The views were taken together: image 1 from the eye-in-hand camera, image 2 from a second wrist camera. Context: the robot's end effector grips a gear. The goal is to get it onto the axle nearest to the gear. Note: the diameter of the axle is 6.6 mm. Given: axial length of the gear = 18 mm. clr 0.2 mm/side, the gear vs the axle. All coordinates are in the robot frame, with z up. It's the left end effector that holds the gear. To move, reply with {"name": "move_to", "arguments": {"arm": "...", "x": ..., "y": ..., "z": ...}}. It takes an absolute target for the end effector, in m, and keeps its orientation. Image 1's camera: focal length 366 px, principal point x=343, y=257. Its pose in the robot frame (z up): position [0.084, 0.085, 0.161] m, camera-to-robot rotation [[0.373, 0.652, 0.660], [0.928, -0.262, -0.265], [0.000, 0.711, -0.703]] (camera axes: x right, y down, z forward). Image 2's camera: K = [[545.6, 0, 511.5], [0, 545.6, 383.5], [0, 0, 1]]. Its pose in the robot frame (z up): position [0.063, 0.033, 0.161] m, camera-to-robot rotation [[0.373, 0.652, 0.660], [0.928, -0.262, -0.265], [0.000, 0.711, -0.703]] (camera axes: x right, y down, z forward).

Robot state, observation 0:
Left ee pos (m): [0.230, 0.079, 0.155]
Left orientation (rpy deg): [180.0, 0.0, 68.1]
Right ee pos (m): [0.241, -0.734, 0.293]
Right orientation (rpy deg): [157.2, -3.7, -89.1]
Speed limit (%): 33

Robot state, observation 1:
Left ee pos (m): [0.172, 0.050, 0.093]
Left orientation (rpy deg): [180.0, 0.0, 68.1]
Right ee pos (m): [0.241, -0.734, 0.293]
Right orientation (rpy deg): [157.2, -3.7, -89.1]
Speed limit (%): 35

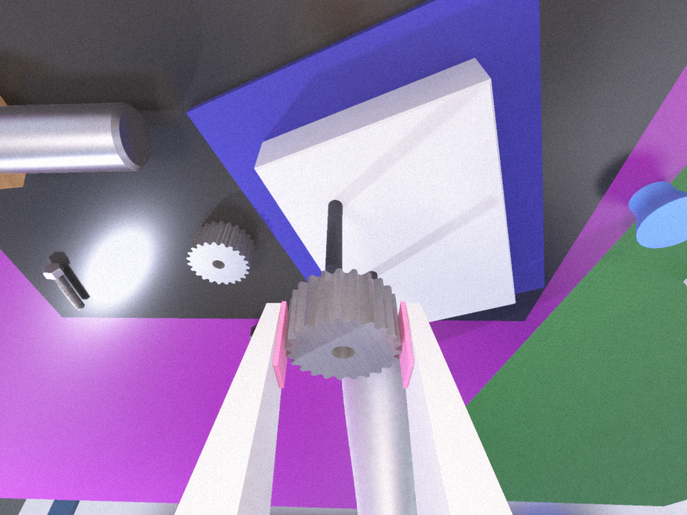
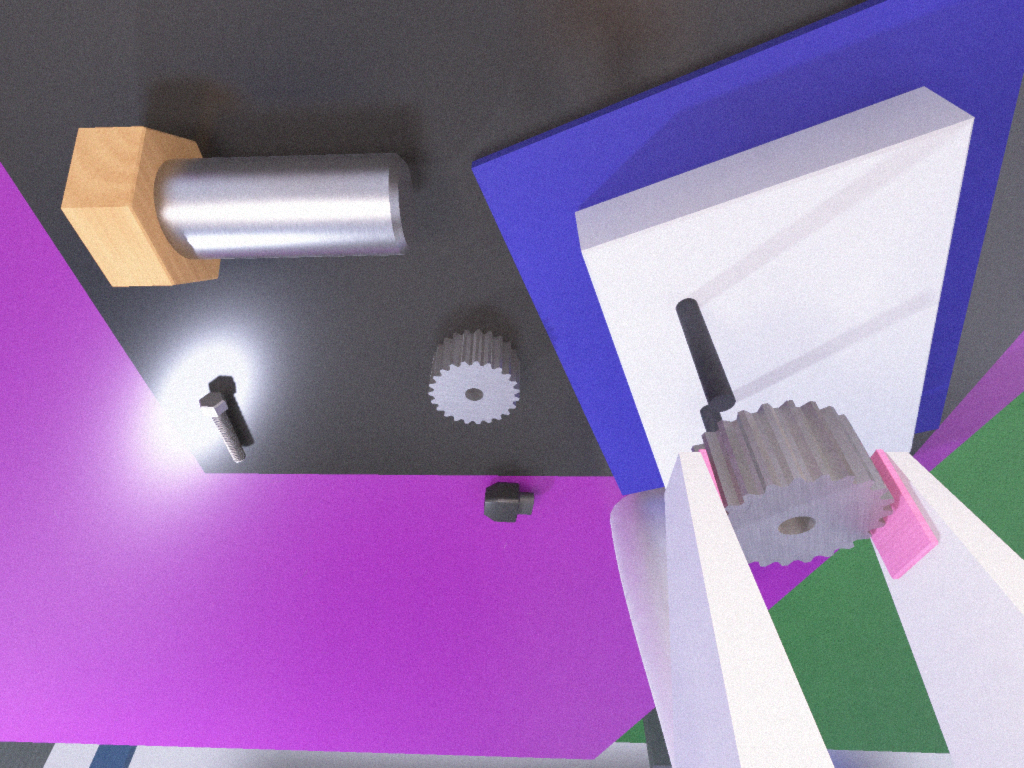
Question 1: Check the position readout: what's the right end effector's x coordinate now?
0.241
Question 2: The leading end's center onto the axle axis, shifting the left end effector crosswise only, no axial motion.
{"name": "move_to", "arguments": {"arm": "left", "x": 0.175, "y": 0.045, "z": 0.093}}
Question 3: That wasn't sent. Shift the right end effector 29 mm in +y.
{"name": "move_to", "arguments": {"arm": "right", "x": 0.241, "y": -0.705, "z": 0.293}}
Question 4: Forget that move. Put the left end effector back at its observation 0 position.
{"name": "move_to", "arguments": {"arm": "left", "x": 0.230, "y": 0.079, "z": 0.155}}
